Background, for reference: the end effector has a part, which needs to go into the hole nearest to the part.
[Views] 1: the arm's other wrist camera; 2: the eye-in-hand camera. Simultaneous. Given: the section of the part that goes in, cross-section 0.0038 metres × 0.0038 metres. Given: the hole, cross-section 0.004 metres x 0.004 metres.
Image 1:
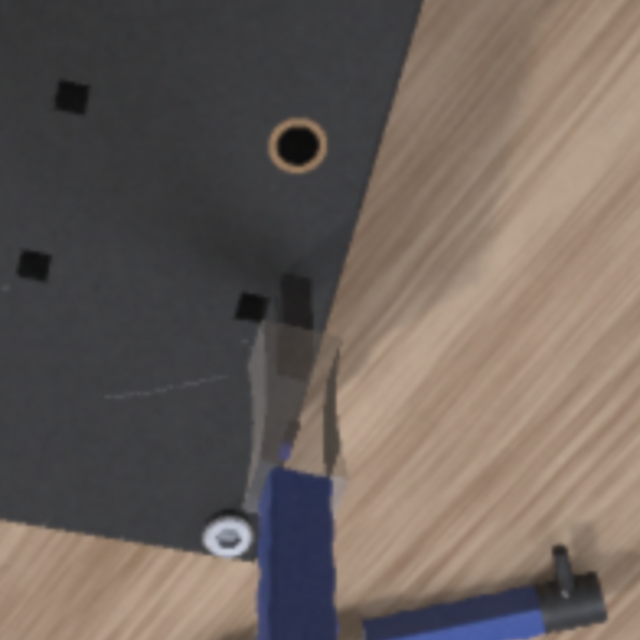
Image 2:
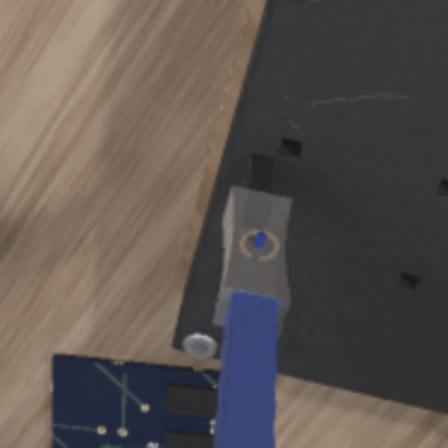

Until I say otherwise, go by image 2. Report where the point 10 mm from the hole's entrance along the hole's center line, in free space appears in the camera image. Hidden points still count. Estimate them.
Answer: (285, 185)
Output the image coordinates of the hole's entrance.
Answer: (290, 149)
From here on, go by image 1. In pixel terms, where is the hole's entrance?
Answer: (252, 308)
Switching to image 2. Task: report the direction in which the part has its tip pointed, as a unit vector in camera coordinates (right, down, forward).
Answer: [0.00, -0.46, 0.89]
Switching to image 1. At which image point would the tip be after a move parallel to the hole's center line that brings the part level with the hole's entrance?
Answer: (293, 285)
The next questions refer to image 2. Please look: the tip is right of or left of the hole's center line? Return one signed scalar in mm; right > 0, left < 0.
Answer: -5.1
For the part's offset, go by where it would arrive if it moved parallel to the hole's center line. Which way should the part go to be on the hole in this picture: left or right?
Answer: right
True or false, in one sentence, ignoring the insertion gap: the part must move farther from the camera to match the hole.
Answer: False, it must not move farther from the camera.
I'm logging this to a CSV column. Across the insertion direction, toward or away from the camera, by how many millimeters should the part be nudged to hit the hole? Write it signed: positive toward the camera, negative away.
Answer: 3.9
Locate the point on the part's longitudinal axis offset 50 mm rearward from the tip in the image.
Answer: (248, 354)
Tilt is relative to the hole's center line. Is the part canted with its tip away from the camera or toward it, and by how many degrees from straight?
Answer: Tip away from the camera, 7°
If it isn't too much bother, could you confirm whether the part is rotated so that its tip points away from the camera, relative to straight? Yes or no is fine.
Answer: Yes
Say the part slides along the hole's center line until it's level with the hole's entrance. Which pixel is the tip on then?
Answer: (260, 162)
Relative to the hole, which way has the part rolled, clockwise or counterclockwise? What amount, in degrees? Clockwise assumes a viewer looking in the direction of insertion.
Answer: Unclear from this view: somewhere between 21° clockwise and 9° counterclockwise. I'd look again from closer, or from another side.
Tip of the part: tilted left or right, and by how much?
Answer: Left by 4°
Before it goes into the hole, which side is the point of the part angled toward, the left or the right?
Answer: It's angled toward the left.
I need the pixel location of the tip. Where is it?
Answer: (259, 163)
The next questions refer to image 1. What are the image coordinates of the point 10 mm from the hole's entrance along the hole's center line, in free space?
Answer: (256, 345)
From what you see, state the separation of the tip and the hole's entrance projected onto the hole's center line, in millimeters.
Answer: 0.5 mm
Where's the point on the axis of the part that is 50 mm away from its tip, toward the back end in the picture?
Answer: (295, 553)
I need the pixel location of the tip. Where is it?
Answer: (294, 286)
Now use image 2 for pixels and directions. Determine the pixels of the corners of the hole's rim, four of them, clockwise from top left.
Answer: (282, 137), (304, 143), (299, 160), (277, 155)
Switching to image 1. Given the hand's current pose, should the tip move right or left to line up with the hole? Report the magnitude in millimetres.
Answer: Left, 5.9 mm
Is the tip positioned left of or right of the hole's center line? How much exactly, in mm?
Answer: Right, 5.9 mm
